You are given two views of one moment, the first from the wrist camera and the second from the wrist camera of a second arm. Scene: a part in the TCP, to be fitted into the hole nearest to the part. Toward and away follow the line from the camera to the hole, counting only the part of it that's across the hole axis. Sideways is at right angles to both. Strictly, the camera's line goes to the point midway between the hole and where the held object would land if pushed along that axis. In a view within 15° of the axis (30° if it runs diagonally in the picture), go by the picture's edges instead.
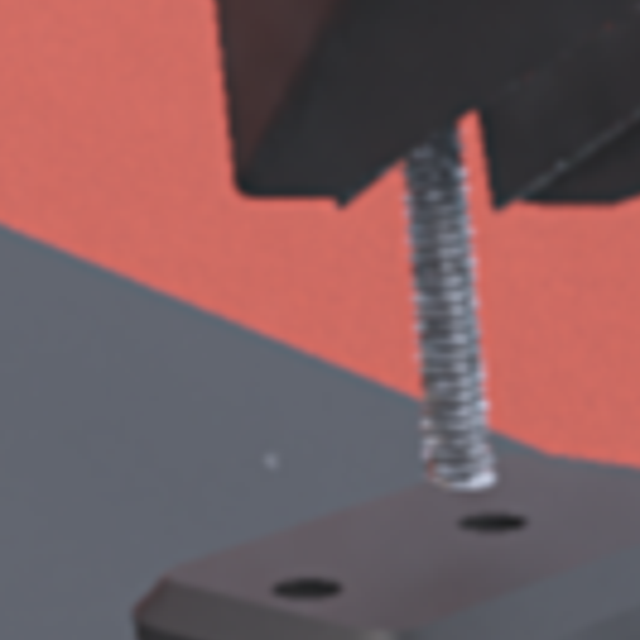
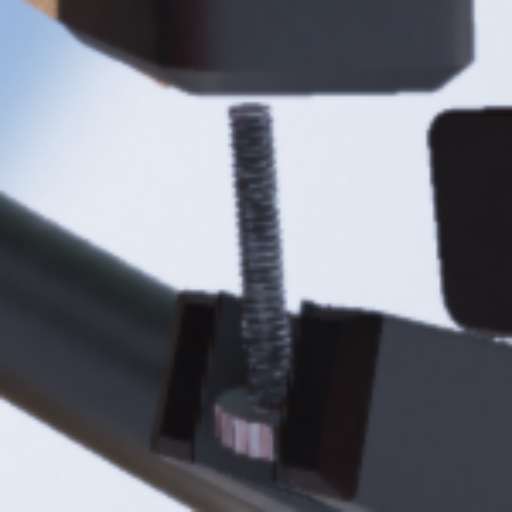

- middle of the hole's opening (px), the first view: (492, 522)
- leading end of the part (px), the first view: (460, 479)
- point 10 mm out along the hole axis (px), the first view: (475, 375)
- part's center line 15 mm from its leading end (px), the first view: (440, 254)
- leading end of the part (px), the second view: (249, 106)
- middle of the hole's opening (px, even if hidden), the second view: (248, 67)
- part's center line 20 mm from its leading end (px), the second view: (265, 320)
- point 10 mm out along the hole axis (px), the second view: (249, 180)
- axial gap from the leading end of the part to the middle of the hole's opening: 4 mm
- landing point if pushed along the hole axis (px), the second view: (248, 60)
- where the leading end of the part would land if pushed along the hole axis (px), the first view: (467, 544)
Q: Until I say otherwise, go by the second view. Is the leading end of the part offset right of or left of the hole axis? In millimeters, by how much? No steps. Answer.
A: 0 mm
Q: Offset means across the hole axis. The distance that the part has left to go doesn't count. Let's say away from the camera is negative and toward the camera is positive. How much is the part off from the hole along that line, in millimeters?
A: -5 mm
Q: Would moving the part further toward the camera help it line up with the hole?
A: Yes
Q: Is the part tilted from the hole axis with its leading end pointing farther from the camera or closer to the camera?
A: closer
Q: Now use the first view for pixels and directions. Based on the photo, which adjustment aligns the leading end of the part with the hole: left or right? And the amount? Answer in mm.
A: 2 mm right
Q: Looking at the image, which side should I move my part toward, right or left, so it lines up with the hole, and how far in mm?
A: Right, 2 mm
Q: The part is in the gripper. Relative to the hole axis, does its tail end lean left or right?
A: right
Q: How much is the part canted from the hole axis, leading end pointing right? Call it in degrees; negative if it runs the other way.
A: -2
